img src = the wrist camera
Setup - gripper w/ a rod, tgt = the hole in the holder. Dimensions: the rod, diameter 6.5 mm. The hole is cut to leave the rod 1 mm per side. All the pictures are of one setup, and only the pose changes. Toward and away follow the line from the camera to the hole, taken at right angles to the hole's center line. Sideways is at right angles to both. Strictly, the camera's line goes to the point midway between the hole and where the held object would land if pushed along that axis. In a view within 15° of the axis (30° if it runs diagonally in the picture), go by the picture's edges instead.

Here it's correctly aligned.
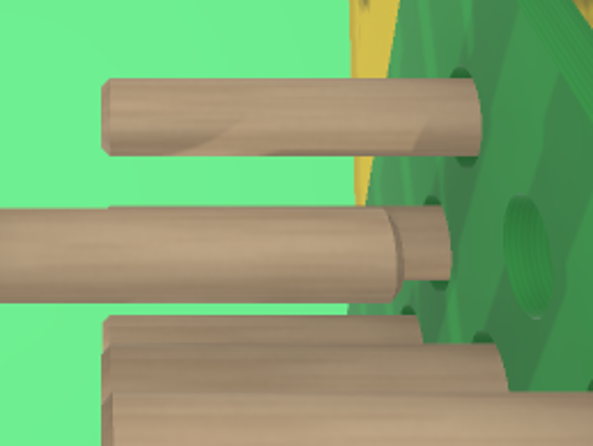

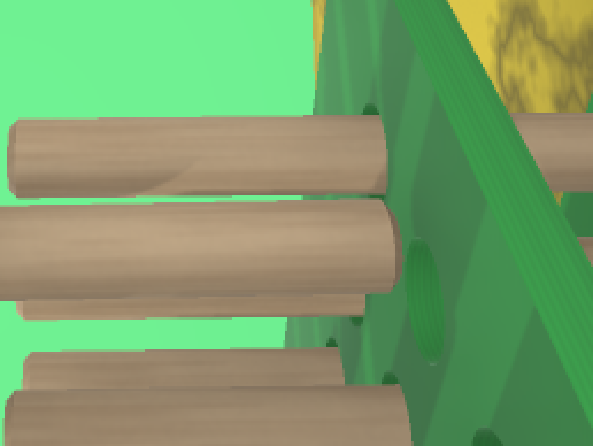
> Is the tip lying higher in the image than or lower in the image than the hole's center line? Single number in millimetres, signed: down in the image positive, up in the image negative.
-3.7
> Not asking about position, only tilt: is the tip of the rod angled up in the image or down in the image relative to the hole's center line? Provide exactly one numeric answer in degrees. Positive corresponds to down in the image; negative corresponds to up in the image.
0

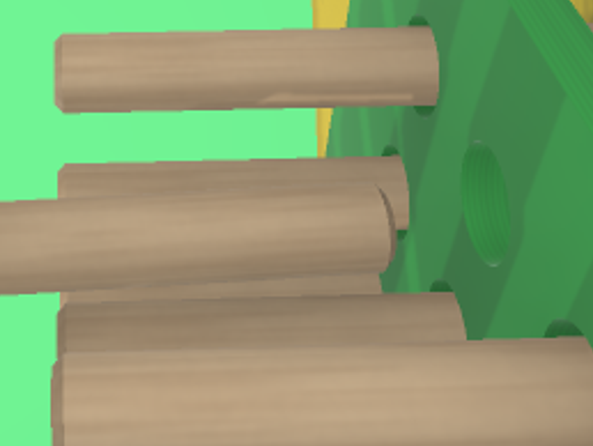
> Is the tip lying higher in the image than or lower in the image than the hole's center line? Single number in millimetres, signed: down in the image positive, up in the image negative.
1.4
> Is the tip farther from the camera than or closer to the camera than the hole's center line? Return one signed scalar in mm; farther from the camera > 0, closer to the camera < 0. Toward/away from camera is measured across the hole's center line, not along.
4.5
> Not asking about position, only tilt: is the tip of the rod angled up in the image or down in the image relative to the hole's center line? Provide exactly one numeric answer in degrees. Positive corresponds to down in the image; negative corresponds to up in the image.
-2

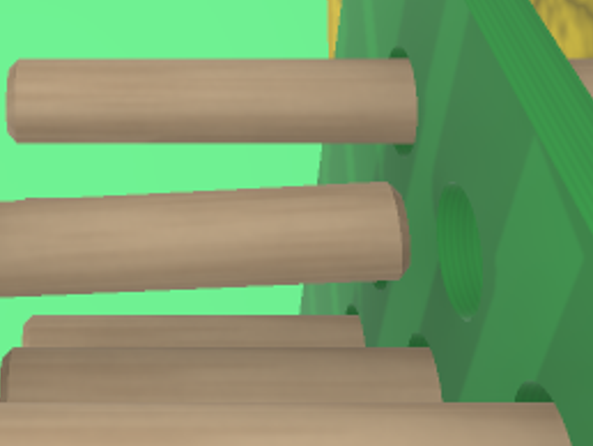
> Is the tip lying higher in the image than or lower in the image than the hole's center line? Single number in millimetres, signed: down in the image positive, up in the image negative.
-1.3
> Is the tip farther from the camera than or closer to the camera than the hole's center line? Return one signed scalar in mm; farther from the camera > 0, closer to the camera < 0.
3.5
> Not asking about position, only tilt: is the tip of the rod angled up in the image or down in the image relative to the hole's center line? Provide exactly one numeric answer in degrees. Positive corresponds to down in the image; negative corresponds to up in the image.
-3

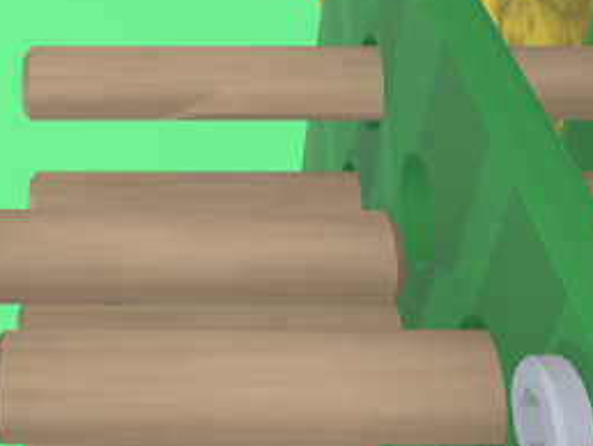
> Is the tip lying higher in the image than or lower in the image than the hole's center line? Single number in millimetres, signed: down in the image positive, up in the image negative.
3.4
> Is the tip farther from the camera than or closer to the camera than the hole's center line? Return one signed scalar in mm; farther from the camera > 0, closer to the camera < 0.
-3.0
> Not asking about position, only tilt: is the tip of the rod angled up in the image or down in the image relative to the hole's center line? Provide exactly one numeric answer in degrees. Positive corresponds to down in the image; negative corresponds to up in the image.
0

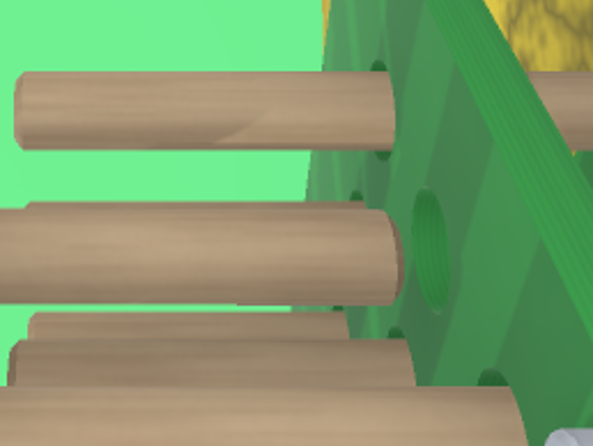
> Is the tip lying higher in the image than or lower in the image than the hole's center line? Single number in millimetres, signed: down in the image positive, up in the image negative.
0.6
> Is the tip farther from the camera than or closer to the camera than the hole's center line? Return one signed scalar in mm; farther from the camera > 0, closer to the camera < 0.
0.8
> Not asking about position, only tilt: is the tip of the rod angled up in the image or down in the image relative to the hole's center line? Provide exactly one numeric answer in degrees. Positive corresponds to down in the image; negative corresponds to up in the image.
0

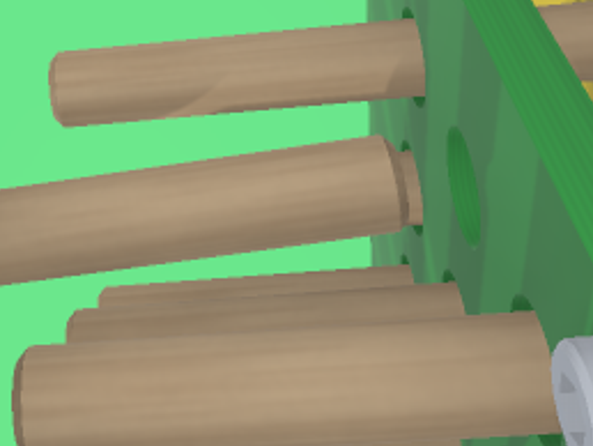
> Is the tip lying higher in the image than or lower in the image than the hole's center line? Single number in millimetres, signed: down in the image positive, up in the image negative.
-0.7
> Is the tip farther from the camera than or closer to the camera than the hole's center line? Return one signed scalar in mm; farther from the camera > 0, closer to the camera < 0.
-3.8
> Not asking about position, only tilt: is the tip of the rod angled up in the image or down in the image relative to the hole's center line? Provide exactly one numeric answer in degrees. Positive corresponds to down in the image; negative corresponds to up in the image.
-3
